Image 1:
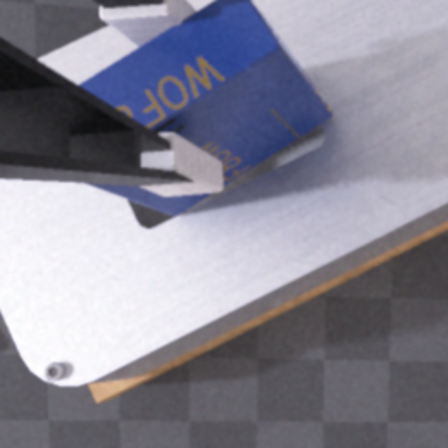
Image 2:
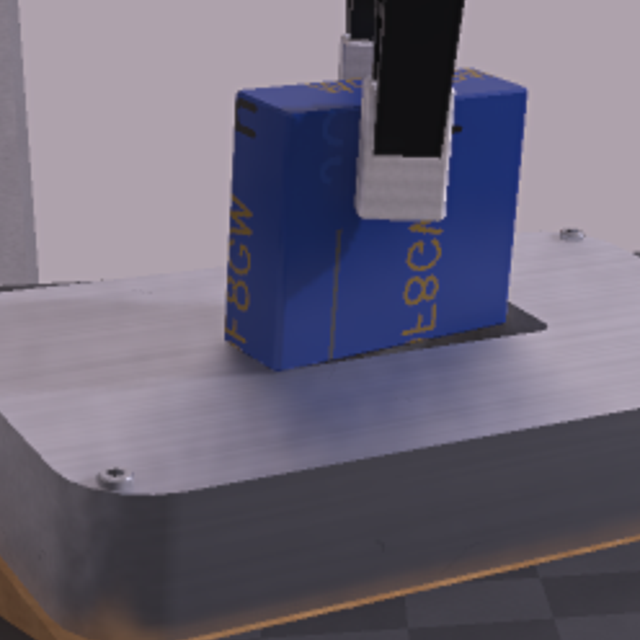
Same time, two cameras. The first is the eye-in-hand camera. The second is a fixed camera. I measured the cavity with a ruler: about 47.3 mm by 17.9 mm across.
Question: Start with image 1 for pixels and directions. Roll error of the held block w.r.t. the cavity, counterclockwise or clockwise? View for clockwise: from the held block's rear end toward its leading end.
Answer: Counterclockwise
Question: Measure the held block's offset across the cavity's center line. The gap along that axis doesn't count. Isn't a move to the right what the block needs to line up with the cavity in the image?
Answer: No
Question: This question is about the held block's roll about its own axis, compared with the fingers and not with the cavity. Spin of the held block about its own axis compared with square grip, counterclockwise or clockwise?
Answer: Counterclockwise
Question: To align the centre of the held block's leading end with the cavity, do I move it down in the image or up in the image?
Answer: Down
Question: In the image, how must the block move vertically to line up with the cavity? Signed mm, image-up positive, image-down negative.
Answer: -2.7 mm
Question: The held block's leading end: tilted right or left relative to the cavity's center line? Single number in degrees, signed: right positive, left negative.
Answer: 0
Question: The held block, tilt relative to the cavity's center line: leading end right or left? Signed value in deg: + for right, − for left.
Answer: 0
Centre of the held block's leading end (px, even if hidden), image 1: (239, 141)
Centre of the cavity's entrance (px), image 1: (220, 153)
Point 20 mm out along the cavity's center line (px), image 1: (179, 127)
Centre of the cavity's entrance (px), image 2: (396, 328)
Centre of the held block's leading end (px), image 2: (369, 332)
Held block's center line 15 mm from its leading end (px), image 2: (376, 238)
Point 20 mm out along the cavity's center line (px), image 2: (406, 203)
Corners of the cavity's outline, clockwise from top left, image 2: (230, 327), (493, 292), (555, 329), (285, 369)
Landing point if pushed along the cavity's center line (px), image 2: (369, 333)
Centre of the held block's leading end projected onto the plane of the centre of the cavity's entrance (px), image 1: (239, 141)
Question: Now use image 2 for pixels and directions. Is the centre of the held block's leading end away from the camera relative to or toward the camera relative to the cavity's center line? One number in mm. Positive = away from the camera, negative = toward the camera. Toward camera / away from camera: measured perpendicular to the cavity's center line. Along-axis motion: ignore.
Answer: -3.1
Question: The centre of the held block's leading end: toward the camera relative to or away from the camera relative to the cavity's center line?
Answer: Toward
